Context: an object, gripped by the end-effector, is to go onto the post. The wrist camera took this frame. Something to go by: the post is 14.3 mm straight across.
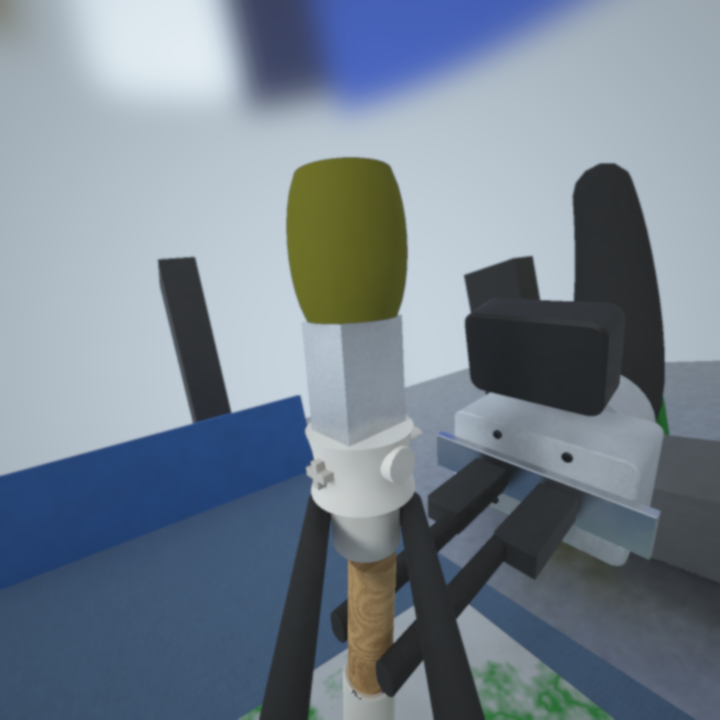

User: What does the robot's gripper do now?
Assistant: Tilt the object's rear end 4 degrees right, pivoting on its leading end. Move the object 2 mm right and 1 mm towards the camera. Then guide it straight on.
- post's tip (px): [372, 554]
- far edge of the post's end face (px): [372, 537]
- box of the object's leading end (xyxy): [333, 516, 400, 563]
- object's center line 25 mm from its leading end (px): [361, 460]
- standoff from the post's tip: 5 mm
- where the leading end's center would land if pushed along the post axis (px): [366, 550]
